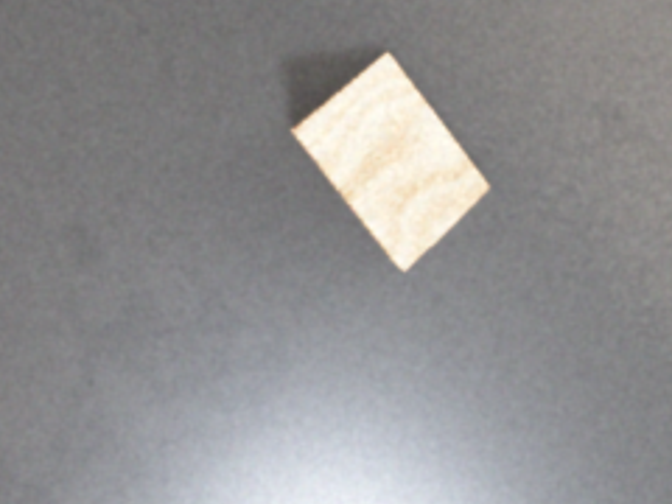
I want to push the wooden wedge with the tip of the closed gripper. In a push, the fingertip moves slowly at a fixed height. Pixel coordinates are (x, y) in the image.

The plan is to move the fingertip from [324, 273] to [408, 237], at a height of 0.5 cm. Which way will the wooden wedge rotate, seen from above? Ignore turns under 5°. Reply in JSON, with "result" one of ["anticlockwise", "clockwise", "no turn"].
{"result": "anticlockwise"}

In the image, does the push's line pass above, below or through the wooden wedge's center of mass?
Below it

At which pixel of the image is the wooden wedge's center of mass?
[380, 169]

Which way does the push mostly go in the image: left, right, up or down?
right
